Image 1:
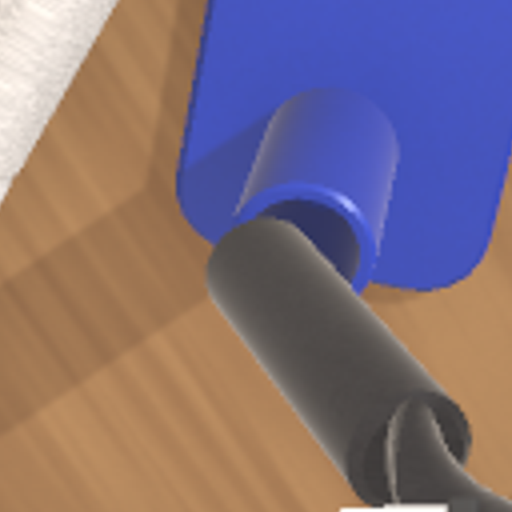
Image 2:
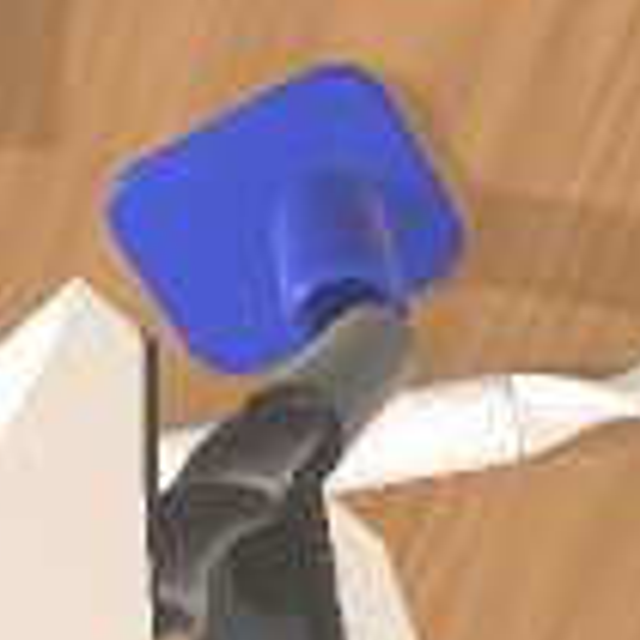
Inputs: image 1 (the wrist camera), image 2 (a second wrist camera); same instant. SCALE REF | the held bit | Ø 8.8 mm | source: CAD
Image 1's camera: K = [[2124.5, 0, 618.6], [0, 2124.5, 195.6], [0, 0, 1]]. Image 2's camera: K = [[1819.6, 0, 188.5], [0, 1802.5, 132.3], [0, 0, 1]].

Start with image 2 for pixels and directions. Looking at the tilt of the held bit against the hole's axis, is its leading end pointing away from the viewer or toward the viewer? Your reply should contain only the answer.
away
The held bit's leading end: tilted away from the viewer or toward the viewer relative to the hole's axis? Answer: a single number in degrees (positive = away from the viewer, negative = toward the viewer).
20.9
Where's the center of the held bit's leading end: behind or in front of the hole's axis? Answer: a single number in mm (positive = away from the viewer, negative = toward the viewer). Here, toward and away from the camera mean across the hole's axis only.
2.6
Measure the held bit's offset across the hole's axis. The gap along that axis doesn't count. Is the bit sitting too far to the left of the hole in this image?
No
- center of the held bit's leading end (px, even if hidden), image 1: (256, 266)
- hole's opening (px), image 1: (301, 253)
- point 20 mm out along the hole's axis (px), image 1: (266, 369)
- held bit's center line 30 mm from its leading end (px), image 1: (387, 425)
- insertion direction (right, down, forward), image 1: [-0.02, -0.39, 0.92]
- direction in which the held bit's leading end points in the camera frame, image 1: [-0.44, -0.33, 0.84]
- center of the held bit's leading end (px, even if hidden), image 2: (375, 348)
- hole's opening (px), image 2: (348, 321)
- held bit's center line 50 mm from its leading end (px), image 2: (234, 493)
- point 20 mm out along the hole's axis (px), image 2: (370, 432)
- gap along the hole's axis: 1.6 mm
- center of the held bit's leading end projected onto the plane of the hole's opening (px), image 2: (373, 339)
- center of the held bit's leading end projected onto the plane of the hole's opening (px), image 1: (259, 257)
